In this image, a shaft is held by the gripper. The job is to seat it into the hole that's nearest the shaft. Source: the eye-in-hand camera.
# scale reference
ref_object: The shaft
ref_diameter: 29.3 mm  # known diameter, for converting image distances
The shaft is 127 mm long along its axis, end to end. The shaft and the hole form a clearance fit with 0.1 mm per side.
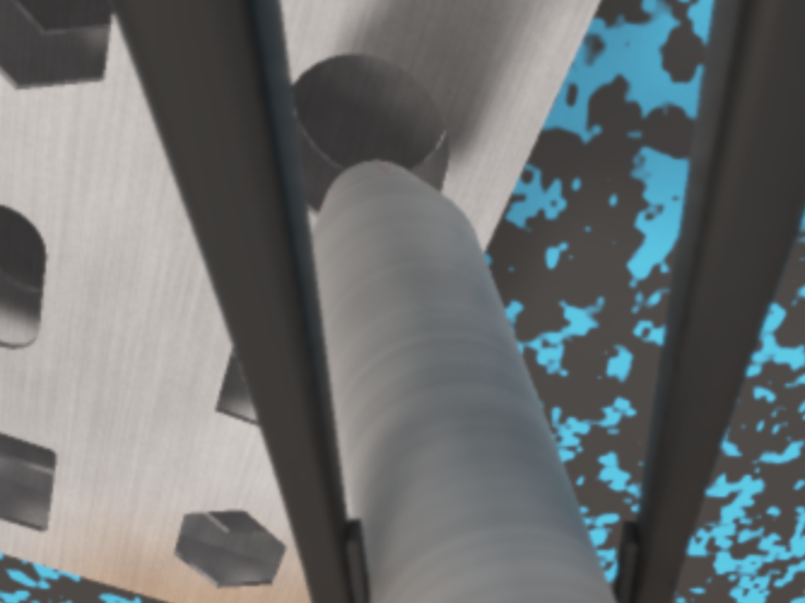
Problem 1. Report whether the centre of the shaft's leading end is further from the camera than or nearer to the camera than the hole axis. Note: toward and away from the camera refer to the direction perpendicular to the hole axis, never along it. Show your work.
Leading end at (375, 217), hole at (363, 151)
Gap along the axis ≈ 12.8 mm
Pushed straight in, it lands at (380, 177)
Its miss has a component of 20.9 px further from the camera
Scale that way ≈ 5.96 px/mm
Offset = 20.9 / 5.96 = 3.5 mm
Answer: Further
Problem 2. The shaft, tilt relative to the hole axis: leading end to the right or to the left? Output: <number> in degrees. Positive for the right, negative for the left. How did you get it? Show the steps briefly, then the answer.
Leading end at (375, 217)
50 mm back along its center line: (430, 403)
If it were straight, that would be at (353, 408)
The difference has a component of 76.0 px to the right
At about 7.01 px/mm, that's 76.0 / 7.01 = 10.8 mm
Its tail end leans asin(10.8 / 50) = 12° that way, so its leading end points to the left
Answer: -12
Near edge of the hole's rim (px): (374, 56)
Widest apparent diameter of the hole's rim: 188 px
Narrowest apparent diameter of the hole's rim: 166 px
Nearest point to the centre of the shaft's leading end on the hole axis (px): (357, 191)
